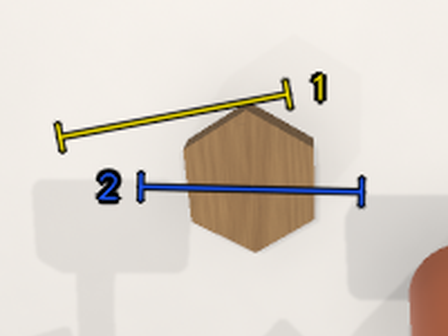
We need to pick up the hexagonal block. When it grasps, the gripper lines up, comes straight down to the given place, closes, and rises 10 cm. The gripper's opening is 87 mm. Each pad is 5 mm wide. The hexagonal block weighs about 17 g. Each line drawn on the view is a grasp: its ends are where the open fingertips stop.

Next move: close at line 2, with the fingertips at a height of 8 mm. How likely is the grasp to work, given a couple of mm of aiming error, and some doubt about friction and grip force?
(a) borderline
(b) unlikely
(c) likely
c
